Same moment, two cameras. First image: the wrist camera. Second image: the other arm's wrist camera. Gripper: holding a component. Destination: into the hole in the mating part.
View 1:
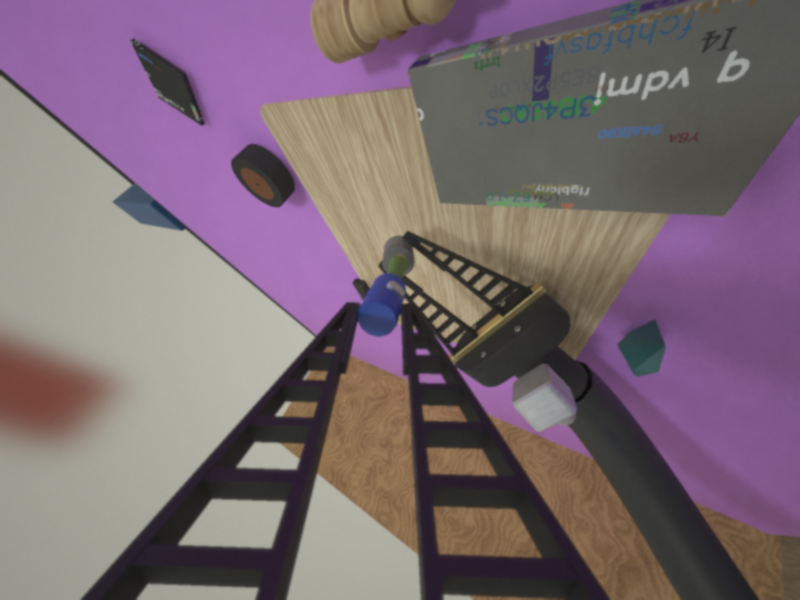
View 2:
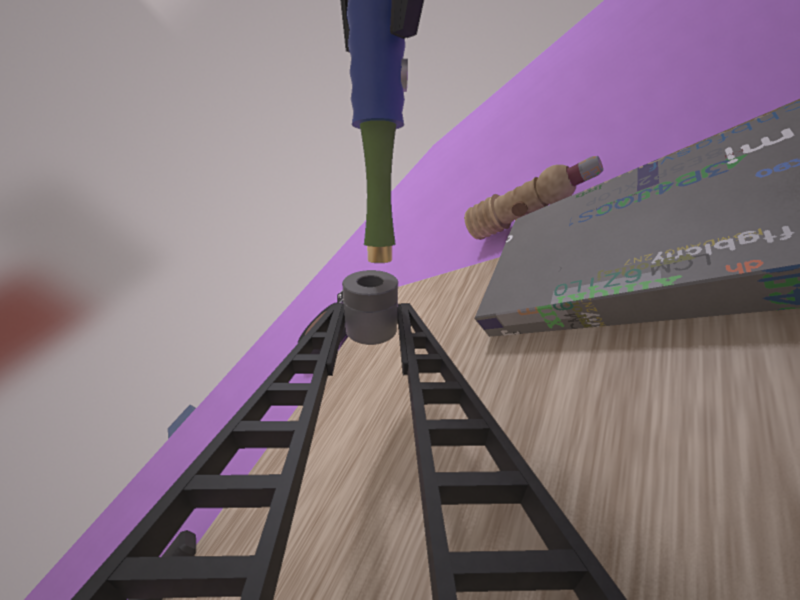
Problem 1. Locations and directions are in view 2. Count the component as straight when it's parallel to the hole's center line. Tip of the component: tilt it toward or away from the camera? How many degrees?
Away, 10°
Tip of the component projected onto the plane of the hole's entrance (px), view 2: (380, 278)
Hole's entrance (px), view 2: (370, 280)
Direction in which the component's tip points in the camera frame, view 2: [0.00, 0.94, 0.34]
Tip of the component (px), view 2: (379, 261)
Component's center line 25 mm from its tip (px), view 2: (379, 192)
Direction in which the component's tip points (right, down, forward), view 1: [0.16, -0.44, 0.88]
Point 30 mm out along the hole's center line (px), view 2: (368, 202)
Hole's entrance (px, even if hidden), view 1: (398, 262)
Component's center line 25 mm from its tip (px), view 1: (394, 274)
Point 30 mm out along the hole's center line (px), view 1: (399, 283)
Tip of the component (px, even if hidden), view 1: (400, 261)
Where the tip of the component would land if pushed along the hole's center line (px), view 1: (399, 256)

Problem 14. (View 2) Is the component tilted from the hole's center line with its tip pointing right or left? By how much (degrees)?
0°
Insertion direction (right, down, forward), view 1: [0.02, -0.54, 0.84]
